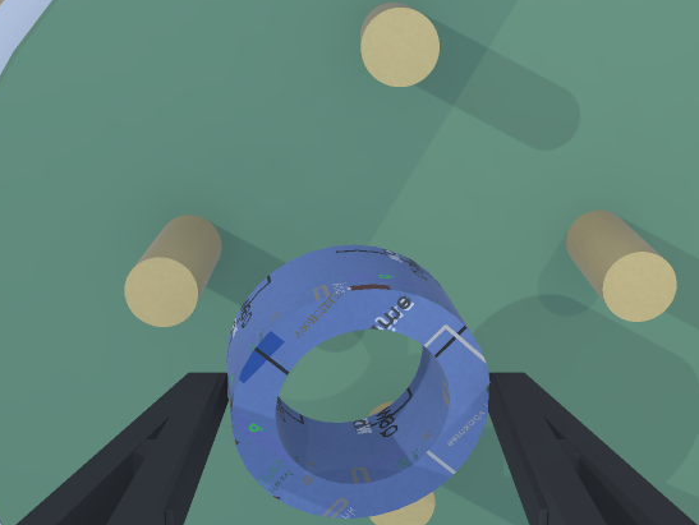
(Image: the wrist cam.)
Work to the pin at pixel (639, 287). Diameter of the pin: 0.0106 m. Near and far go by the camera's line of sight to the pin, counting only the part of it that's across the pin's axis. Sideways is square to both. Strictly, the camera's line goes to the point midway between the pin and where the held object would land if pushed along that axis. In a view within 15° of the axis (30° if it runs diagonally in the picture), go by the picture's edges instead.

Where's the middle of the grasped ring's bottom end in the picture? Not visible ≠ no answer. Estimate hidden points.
(344, 353)
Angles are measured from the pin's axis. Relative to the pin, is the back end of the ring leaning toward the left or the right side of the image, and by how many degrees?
Toward the right side, 7 degrees
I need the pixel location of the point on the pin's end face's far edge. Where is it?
(651, 319)
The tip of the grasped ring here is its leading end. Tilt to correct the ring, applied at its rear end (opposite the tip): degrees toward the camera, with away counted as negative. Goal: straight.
9°
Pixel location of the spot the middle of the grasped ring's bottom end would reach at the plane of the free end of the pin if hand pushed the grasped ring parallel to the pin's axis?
(345, 339)
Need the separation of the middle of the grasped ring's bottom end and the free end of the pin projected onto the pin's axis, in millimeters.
5 mm
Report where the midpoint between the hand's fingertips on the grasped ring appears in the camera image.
(356, 387)
